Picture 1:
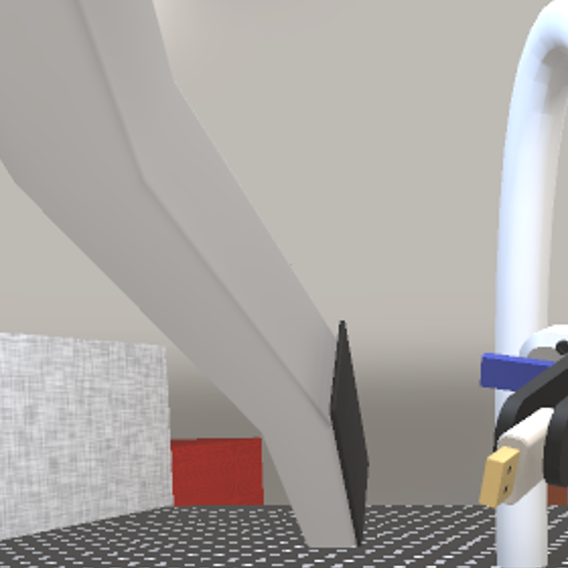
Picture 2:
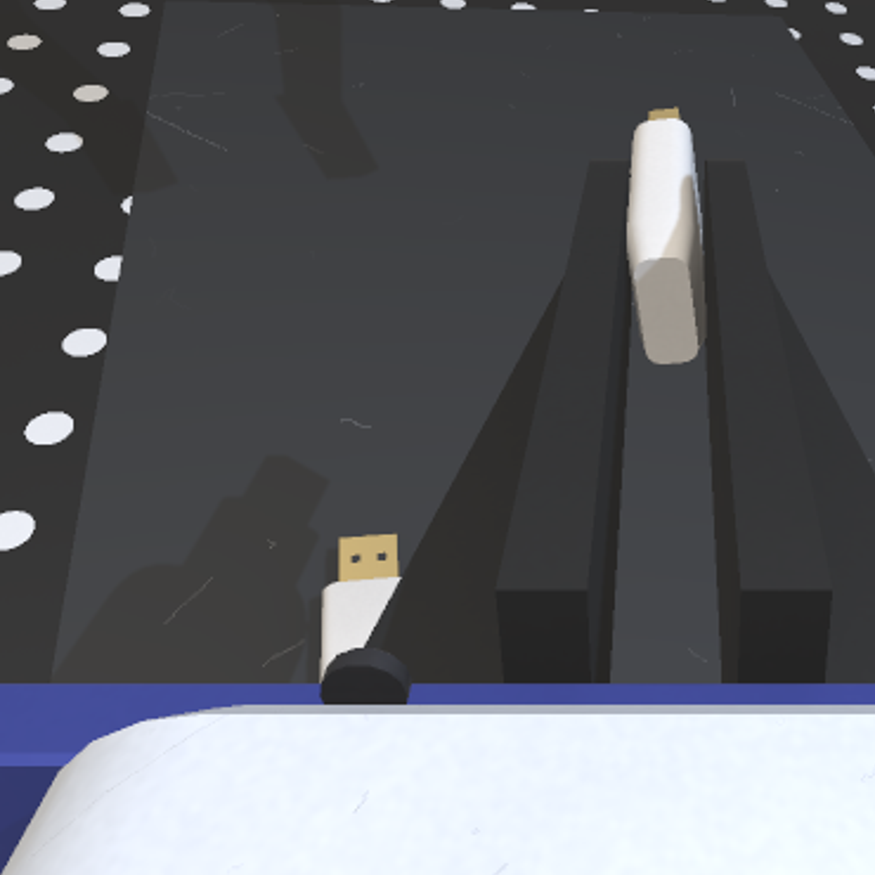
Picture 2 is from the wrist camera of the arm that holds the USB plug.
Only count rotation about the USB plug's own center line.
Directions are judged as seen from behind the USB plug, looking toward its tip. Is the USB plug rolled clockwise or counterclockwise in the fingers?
Counterclockwise

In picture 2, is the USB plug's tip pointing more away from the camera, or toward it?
Away

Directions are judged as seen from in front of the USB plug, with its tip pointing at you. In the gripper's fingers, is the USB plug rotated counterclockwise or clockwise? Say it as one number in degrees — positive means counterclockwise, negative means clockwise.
-7

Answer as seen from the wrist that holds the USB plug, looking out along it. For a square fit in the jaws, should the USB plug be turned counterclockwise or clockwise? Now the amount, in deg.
Clockwise, 7 degrees
